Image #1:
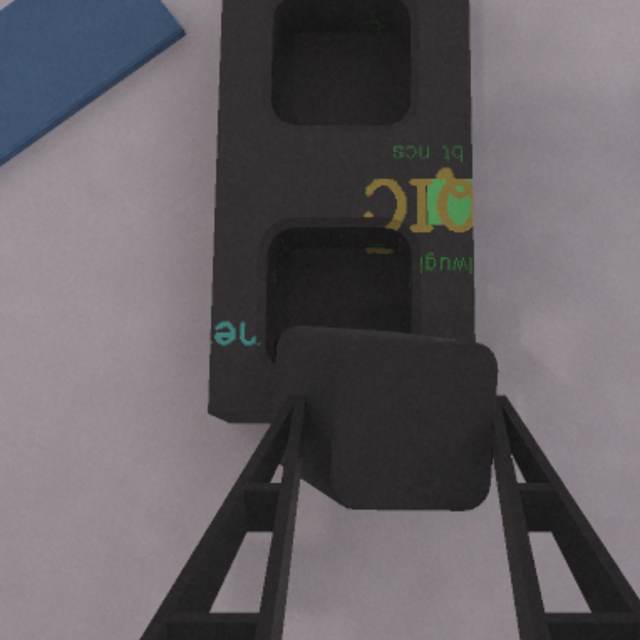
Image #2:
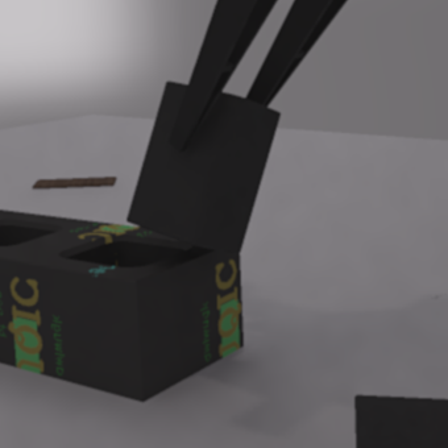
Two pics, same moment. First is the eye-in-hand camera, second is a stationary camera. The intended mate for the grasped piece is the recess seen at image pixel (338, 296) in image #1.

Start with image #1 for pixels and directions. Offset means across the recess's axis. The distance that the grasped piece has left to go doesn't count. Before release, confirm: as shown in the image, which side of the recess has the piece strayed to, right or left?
Right
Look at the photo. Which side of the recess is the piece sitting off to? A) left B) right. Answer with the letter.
B
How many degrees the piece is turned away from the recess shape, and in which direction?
3° clockwise
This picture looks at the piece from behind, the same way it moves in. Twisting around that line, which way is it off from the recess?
Clockwise.
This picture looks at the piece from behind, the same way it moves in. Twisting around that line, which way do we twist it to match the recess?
Counterclockwise.
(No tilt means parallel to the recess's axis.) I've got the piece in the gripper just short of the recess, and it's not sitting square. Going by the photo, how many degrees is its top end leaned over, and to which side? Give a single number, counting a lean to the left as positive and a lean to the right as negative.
-19°
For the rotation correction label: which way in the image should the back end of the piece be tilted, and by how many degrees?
Left, 19°
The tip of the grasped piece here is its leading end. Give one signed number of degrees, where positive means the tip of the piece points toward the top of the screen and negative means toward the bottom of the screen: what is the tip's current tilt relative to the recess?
10
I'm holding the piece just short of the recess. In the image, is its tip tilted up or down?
Up
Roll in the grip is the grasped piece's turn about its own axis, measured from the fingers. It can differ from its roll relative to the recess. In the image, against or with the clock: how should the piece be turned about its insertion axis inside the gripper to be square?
against the clock
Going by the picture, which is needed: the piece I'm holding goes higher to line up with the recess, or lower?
higher
